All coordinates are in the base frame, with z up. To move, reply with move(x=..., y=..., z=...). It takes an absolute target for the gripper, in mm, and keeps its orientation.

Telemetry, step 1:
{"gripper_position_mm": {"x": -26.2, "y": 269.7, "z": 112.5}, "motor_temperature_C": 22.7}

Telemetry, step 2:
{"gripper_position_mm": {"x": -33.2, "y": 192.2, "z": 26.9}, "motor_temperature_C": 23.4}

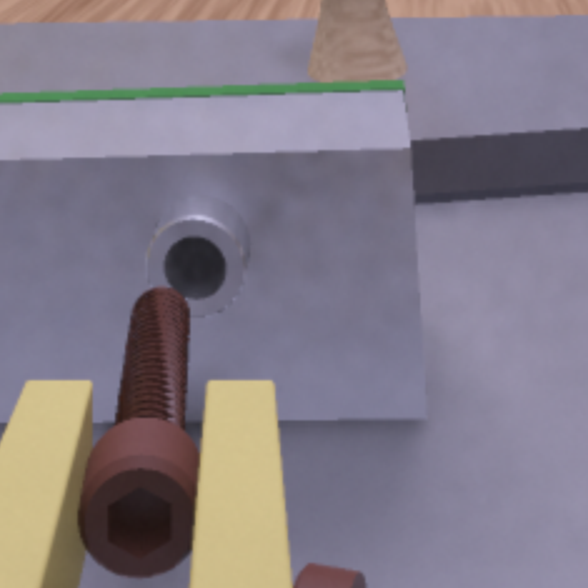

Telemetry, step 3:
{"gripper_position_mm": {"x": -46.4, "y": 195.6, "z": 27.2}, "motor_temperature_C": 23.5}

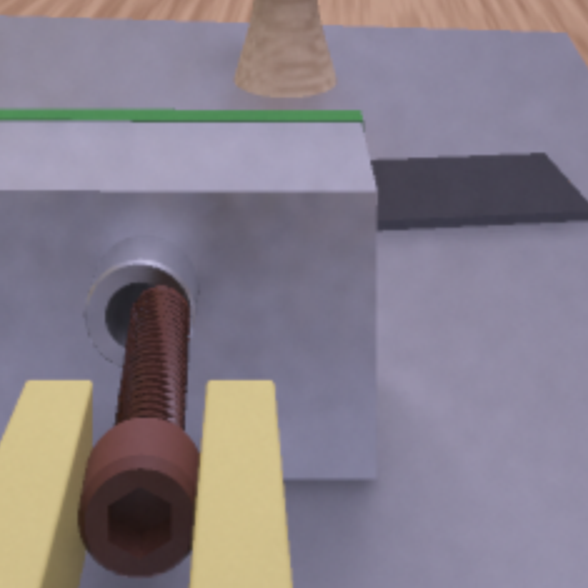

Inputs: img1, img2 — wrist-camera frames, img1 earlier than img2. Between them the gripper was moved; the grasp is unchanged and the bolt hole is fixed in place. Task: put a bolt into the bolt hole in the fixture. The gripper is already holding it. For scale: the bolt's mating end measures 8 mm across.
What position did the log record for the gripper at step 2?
{"x": -33.2, "y": 192.2, "z": 26.9}
